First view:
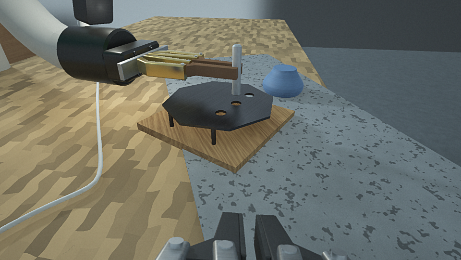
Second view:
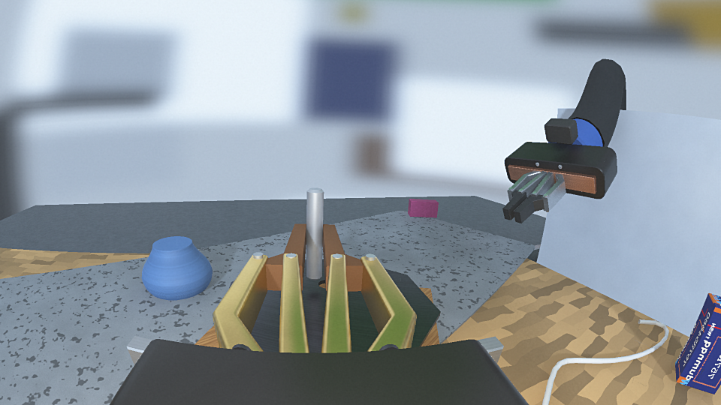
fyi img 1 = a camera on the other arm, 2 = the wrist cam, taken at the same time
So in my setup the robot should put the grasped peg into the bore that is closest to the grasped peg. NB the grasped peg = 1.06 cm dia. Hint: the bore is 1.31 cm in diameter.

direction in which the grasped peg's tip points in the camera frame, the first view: [-0.01, 0.86, 0.52]
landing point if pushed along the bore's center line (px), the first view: [235, 99]
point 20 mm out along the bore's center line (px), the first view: [236, 87]
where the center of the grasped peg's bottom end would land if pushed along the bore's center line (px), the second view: [314, 286]
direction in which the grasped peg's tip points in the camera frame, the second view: [-0.05, 0.98, 0.20]
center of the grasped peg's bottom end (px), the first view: [235, 94]
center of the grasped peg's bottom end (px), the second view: [314, 277]
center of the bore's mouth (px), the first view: [236, 103]

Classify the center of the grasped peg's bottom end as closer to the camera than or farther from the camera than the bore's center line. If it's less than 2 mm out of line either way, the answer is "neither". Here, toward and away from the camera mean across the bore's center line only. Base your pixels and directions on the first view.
farther

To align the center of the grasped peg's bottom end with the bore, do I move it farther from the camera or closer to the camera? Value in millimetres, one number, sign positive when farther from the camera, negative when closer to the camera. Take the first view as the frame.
-10
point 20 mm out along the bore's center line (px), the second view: [328, 257]
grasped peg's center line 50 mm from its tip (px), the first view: [237, 54]
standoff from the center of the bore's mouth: 7 mm
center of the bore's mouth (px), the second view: [327, 284]
